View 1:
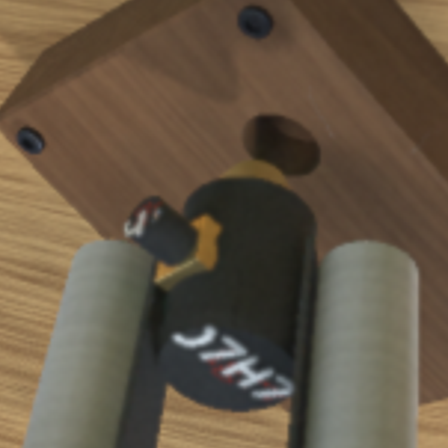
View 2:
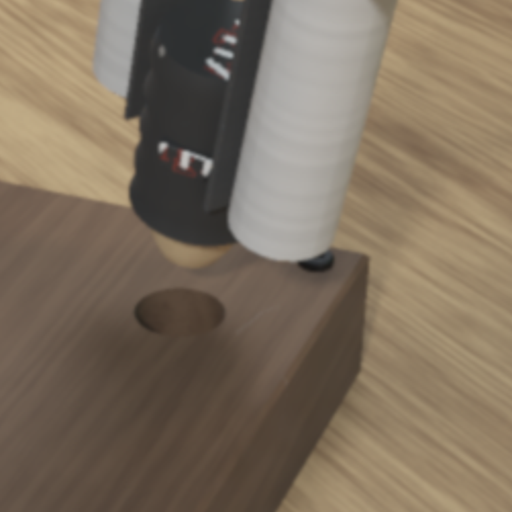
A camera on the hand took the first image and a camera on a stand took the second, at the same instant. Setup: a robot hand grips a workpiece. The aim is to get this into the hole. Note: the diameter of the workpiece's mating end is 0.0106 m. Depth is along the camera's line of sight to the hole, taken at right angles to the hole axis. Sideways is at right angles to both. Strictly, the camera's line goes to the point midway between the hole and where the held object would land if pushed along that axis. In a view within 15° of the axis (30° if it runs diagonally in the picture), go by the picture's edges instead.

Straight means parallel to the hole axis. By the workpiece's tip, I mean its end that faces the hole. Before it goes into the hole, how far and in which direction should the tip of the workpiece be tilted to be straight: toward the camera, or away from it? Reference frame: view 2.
12° toward the camera
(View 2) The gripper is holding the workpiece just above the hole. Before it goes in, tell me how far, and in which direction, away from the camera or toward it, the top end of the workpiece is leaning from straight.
12 degrees, toward the camera
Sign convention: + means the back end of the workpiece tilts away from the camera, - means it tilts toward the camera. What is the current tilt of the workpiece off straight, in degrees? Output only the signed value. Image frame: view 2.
-12
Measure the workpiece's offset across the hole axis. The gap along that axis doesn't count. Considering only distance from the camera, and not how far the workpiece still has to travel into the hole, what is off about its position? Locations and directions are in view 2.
It is too far from the camera
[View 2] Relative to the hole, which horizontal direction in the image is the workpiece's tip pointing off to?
Left
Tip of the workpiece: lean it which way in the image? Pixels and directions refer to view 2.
Right
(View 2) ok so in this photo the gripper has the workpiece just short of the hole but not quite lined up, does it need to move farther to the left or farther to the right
farther to the left
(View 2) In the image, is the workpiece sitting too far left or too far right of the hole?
Right
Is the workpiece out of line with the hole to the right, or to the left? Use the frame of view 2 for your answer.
right
